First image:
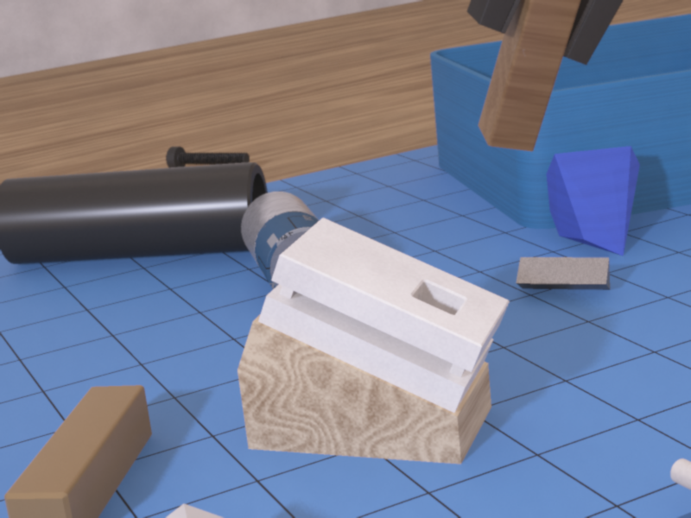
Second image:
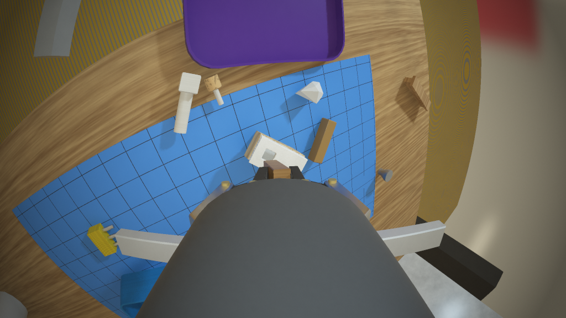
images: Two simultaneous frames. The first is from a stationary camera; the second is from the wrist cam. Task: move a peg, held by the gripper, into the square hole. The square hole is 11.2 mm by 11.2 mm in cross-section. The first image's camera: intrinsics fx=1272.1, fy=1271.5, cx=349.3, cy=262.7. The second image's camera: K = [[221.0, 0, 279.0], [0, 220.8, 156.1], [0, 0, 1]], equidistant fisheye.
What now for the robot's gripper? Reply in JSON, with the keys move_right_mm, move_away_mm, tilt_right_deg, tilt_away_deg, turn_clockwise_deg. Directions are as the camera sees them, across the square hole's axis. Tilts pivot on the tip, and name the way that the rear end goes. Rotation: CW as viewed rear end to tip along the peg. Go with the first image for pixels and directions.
{"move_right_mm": -0.9, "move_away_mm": -1.6, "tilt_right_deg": 4, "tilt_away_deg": 6, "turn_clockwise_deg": 29}
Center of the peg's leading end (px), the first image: [505, 137]
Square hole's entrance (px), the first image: [439, 296]
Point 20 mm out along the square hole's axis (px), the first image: [467, 224]
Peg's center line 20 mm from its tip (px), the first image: [529, 56]
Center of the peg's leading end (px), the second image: [270, 166]
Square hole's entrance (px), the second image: [268, 156]
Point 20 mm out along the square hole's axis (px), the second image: [270, 159]
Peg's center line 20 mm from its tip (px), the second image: [275, 171]
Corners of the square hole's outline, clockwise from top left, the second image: [266, 148], [276, 153], [271, 163], [261, 158]
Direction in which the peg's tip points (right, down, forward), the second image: [-0.21, -0.11, 0.97]
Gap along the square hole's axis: 42.6 mm
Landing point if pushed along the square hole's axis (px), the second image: [267, 157]
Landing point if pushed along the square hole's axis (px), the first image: [443, 295]
